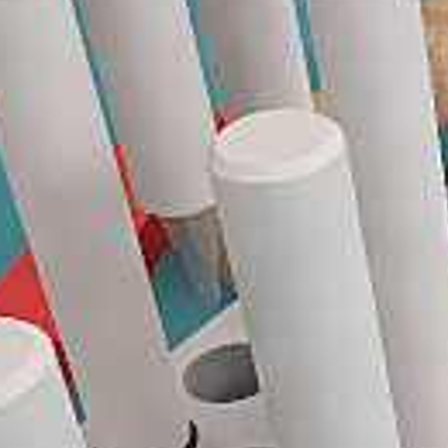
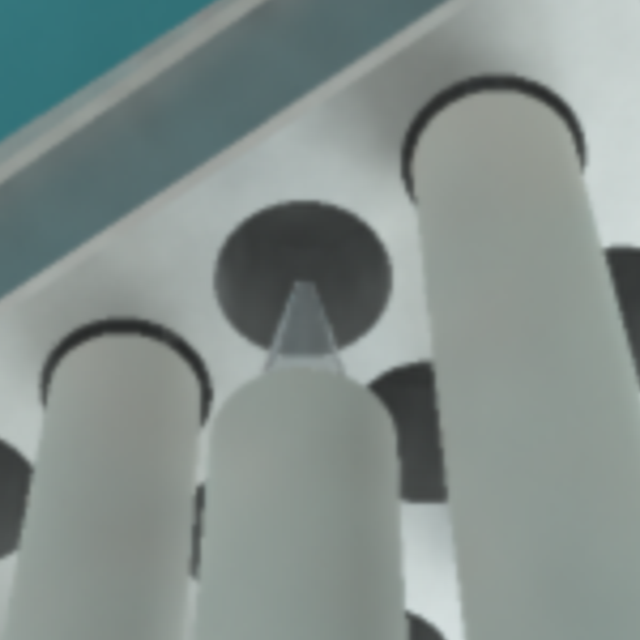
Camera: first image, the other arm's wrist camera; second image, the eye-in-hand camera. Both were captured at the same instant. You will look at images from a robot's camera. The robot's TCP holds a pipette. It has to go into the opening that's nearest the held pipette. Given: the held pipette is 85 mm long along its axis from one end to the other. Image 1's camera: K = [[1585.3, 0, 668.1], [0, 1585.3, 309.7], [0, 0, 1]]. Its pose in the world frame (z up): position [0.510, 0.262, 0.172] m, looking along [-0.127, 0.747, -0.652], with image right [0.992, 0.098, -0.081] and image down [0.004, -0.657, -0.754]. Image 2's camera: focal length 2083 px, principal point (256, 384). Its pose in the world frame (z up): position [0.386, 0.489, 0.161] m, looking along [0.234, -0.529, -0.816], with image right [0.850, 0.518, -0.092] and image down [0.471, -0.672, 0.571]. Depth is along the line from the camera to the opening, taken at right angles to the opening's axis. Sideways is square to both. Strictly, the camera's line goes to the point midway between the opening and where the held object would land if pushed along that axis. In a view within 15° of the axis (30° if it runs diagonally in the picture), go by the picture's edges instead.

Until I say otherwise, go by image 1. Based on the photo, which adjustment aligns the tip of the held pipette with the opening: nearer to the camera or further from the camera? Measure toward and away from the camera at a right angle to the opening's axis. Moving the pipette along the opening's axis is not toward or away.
Nearer
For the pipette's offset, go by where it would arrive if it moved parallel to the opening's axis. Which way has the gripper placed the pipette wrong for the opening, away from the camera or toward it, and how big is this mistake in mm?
Away from the camera, 4.0 mm.
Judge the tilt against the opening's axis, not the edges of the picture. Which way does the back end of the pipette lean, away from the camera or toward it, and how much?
Toward the camera, 2 degrees.
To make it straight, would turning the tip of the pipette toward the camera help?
Yes
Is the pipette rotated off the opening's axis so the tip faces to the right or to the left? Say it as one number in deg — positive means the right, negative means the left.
0
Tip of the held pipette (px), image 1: (212, 305)
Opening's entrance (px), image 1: (232, 372)
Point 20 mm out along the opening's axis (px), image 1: (201, 251)
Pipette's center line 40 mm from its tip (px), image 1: (143, 43)
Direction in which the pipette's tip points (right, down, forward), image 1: [0.03, 0.79, 0.62]
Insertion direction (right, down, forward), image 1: [0.04, 0.81, 0.59]
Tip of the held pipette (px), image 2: (304, 290)
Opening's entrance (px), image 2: (303, 280)
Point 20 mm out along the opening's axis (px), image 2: (304, 425)
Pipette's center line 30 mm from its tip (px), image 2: (301, 556)
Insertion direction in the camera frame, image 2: [0.02, -0.53, 0.85]
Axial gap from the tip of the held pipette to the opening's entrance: 8.8 mm
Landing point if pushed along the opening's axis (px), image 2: (304, 232)
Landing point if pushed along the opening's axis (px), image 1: (225, 356)
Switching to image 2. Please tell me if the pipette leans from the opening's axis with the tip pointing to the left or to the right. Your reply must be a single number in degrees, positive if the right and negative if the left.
+1
